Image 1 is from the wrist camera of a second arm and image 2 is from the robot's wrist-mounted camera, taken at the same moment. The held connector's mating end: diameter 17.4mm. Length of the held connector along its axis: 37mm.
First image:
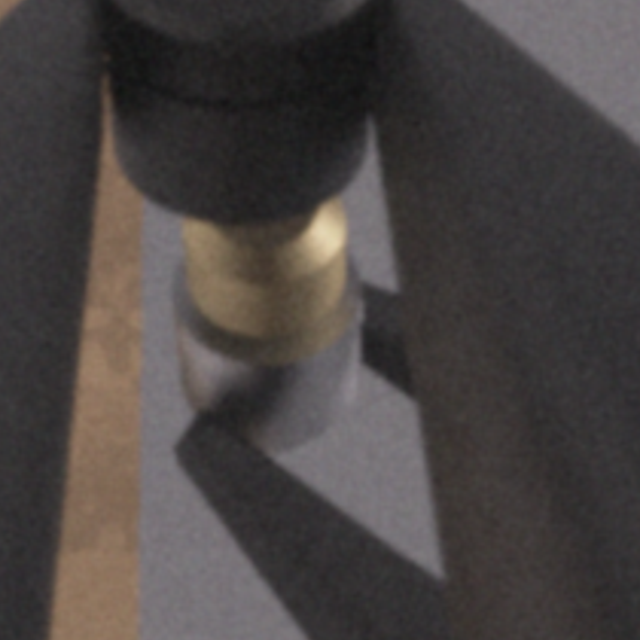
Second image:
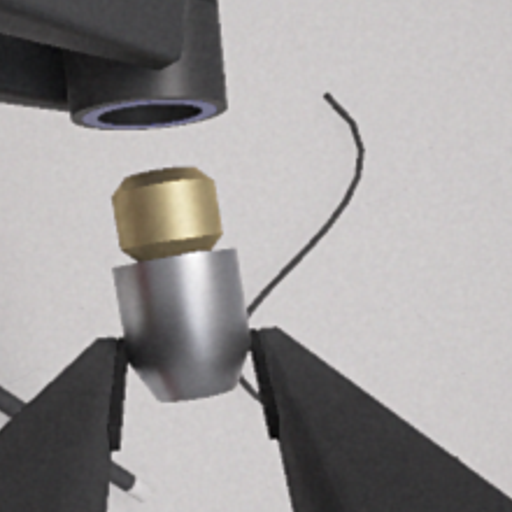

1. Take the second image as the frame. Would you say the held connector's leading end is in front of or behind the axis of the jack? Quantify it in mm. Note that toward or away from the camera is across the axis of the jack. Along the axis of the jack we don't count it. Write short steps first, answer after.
The second image: tip at [160, 173], jack at [150, 115]
The first image: tip at [262, 204], jack at [240, 132]
Let g be the gap along the axis, d the offset away from the second image's camera, and s the offset to the right in the second image
s ≈ 0.7 mm
In the second image it looks 9.3 mm out along the axis: 0.98 g + 0.19 d = 9.3
In the first image it looks 2.4 mm across the axis (right is positive): -0.88 d + 0.47 s = 2.4
Solving: g = 9.9 mm, d = -2.4 mm
=> In front, 2.4 mm

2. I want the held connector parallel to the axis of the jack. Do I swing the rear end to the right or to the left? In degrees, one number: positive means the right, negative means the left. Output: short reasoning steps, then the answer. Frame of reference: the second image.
Tip at [160, 173]
30 mm back along its center line: [190, 352]
If it were straight, that would be at [178, 353]
The difference has a component of 11.4 px to the right
At about 5.93 px/mm, that's 11.4 / 5.93 = 1.9 mm
Its rear end leans asin(1.9 / 30) = 4° that way, so its tip points to the left
=> -4
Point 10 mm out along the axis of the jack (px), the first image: [240, 201]
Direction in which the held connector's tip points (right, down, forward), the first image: [-0.05, -0.72, -0.69]
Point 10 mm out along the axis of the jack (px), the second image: [156, 176]
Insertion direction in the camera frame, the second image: [-0.09, -0.99, -0.10]
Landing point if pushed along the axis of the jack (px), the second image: [154, 112]
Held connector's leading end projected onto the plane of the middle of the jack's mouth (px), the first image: [263, 135]

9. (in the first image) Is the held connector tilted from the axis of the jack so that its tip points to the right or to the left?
Left

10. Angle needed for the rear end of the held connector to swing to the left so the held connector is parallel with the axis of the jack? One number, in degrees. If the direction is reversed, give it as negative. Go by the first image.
2
